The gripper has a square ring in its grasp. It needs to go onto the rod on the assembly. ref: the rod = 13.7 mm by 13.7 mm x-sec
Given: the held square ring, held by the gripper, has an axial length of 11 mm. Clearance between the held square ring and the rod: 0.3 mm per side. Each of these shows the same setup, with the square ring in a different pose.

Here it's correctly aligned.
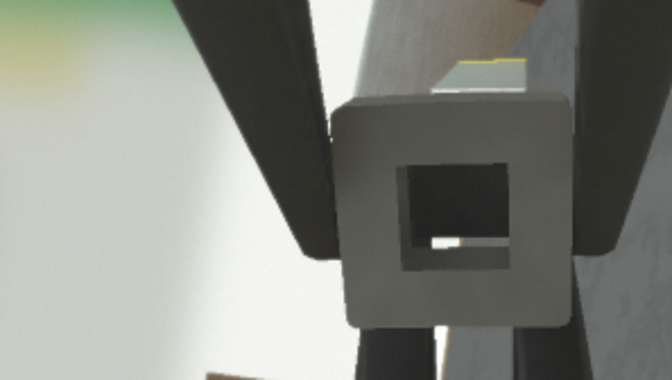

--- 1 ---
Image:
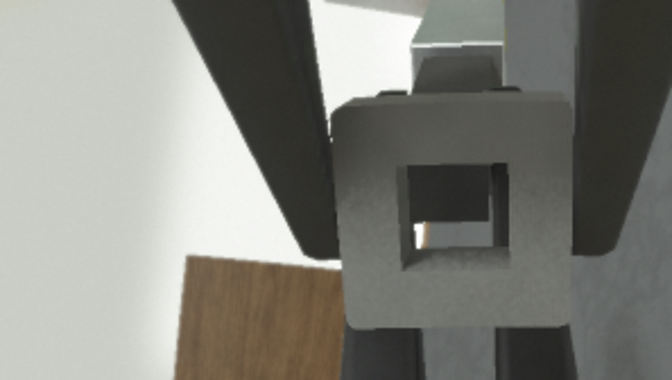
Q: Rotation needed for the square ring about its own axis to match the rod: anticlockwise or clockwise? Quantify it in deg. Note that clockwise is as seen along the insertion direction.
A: 0°
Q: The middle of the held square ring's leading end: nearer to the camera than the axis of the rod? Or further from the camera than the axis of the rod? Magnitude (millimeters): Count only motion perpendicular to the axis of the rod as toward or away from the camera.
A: nearer, 0.6 mm
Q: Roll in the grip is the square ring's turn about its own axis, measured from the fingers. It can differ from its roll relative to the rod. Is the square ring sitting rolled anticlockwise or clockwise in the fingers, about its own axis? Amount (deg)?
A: 0°
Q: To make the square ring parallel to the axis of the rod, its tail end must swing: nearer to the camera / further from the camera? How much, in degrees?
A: further, 8°
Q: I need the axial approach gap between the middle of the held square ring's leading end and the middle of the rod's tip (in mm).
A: 7.7 mm

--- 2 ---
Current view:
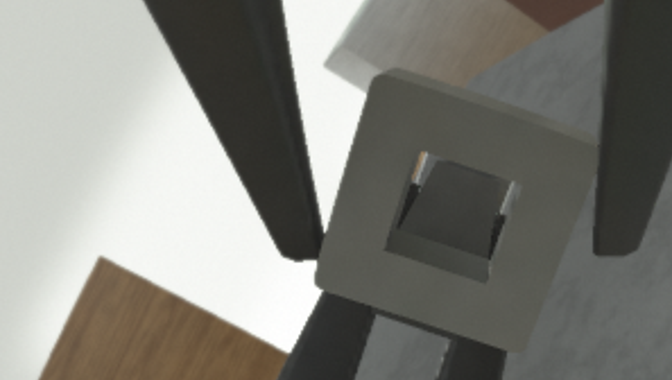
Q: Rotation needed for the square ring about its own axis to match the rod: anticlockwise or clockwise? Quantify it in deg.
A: clockwise, 1°
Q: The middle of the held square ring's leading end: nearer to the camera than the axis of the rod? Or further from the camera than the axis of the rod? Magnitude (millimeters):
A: nearer, 14.5 mm
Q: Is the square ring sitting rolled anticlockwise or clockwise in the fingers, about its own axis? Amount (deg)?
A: clockwise, 20°
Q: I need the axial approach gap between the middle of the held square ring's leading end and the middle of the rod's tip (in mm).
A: 1.1 mm

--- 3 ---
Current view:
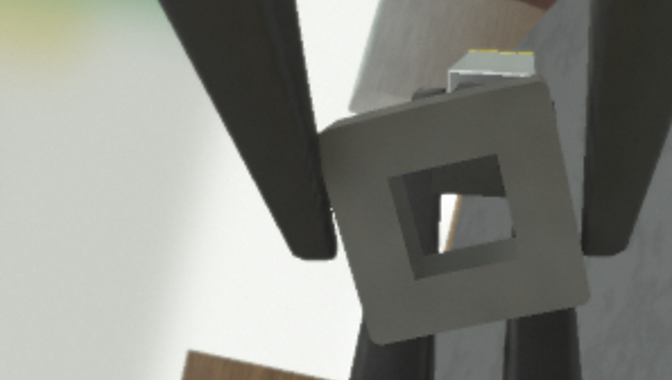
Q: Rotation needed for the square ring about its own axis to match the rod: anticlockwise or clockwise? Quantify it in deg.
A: clockwise, 16°
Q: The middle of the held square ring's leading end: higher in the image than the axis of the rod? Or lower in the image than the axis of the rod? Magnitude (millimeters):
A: lower, 2.5 mm
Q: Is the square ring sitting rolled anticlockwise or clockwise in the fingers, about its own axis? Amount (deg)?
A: anticlockwise, 11°
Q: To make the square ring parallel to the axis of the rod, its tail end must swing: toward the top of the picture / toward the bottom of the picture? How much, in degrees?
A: 0°
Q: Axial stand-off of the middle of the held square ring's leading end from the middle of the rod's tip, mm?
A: Hard to tell from nearly end-on: roughly 13 to 29 mm. A look from the side would help.

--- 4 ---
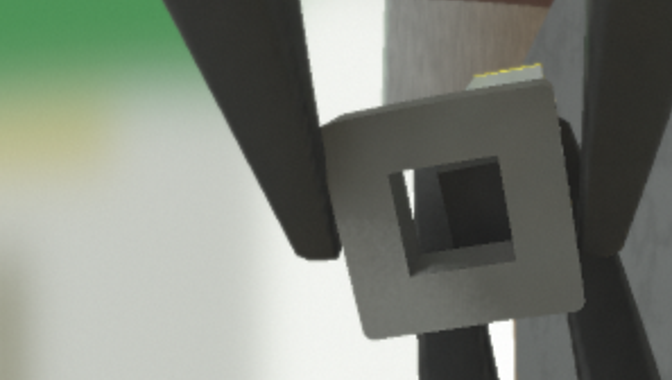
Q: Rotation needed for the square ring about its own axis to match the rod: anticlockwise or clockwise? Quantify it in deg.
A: anticlockwise, 2°
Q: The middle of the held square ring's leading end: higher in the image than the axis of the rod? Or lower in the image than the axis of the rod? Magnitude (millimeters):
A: higher, 1.7 mm
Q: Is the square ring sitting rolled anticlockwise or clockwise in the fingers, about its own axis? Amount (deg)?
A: anticlockwise, 9°
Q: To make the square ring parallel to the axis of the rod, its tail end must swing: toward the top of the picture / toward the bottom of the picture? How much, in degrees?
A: 0°
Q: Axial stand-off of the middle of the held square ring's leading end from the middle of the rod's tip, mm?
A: Hard to tell from nearly end-on: roughly 0 to 7 mm. A look from the side would help.

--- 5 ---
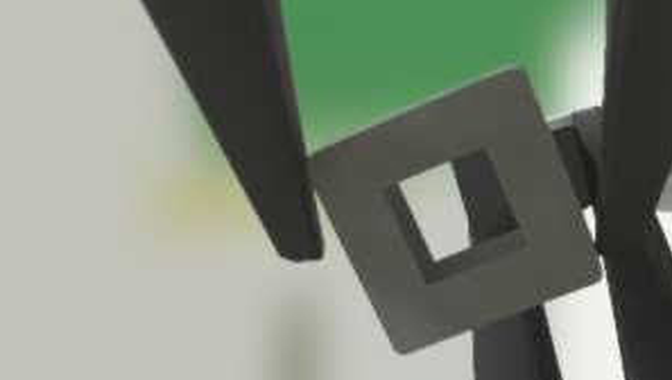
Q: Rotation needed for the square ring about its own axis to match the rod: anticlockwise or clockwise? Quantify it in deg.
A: clockwise, 5°
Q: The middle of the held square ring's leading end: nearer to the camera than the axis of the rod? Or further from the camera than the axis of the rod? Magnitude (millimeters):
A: further, 3.8 mm
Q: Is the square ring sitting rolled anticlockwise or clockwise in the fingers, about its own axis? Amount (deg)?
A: anticlockwise, 21°
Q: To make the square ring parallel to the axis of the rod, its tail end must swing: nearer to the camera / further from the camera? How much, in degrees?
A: further, 16°
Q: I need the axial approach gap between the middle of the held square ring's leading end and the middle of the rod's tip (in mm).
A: 6.7 mm

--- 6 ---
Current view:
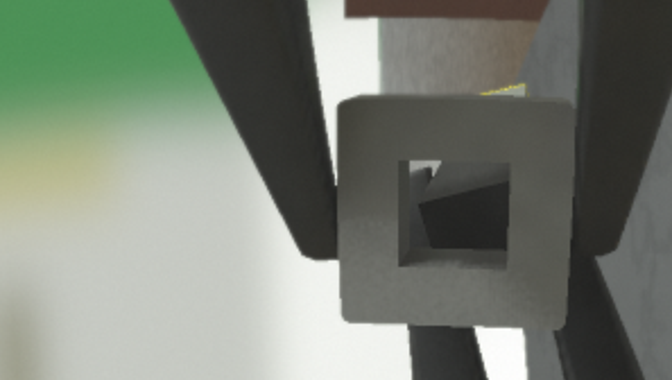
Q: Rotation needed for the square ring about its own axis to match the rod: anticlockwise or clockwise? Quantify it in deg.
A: anticlockwise, 16°
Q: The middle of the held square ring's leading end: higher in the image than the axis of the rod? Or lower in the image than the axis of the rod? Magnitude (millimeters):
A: higher, 6.3 mm
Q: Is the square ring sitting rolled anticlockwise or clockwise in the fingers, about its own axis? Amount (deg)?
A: clockwise, 3°
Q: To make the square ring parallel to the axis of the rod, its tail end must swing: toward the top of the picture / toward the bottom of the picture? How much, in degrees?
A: down, 2°
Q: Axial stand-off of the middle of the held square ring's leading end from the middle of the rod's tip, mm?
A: Hard to tell from nearly end-on: roughly 0 to 11 mm. A look from the side would help.

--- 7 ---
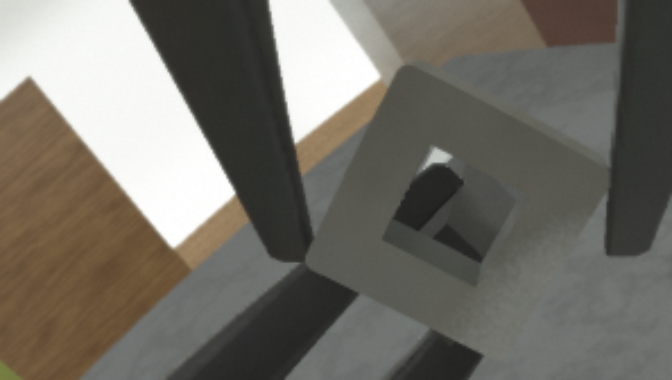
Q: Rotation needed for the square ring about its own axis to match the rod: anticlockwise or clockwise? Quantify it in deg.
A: clockwise, 16°
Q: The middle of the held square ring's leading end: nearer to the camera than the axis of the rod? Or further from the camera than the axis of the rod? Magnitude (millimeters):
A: nearer, 13.6 mm
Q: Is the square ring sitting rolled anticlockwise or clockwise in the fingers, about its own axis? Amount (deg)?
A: clockwise, 30°
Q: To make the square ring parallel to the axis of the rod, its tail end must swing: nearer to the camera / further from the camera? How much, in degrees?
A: 0°
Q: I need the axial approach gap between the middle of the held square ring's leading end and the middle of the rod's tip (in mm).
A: 0.9 mm
